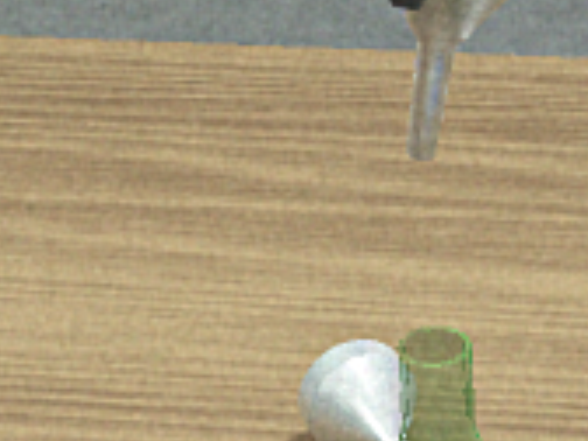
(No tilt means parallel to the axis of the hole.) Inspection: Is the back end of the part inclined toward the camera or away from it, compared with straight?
The back end is inclined 5° toward the camera.
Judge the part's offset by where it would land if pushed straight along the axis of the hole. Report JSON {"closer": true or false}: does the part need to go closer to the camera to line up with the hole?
{"closer": false}
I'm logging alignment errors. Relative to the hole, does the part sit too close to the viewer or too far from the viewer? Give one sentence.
It sits too close to the viewer.
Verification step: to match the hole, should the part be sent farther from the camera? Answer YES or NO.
YES
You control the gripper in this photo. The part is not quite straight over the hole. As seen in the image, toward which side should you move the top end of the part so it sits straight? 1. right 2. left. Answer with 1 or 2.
2
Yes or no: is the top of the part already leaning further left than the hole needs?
no
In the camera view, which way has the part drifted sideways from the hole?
To the left
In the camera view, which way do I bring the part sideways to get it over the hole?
To the right
